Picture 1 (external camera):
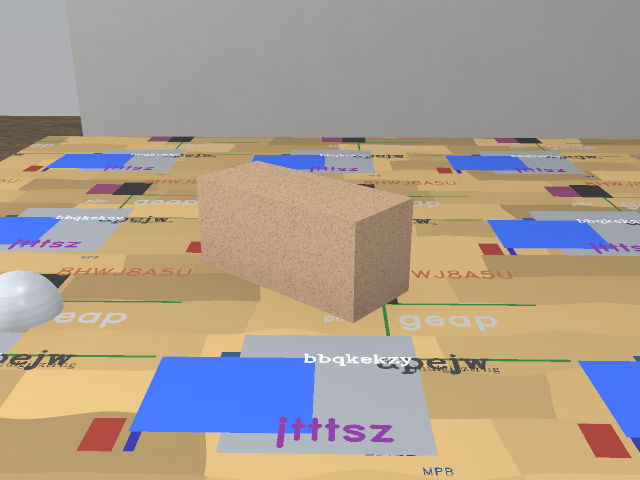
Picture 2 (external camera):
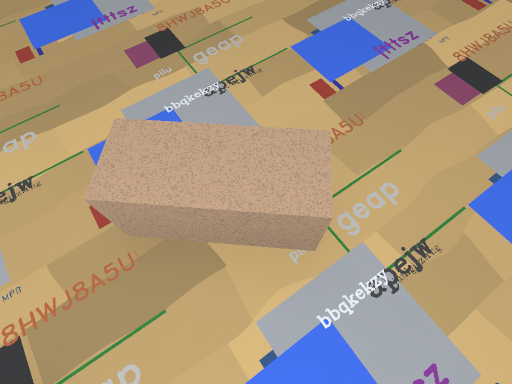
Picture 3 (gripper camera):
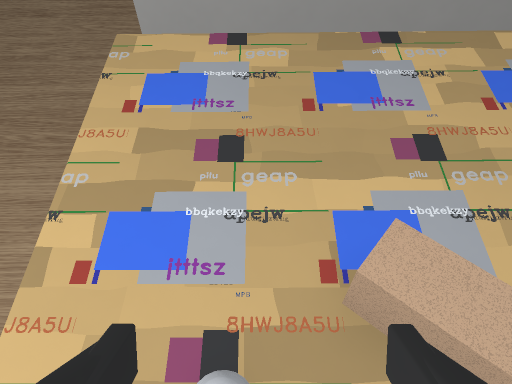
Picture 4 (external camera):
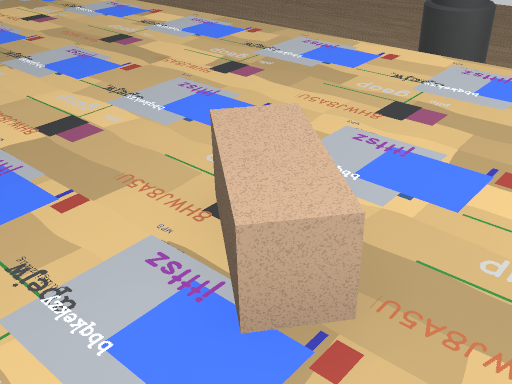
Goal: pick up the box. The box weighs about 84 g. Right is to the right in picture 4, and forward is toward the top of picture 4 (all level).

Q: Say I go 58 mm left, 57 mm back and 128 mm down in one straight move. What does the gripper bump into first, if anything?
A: Nothing
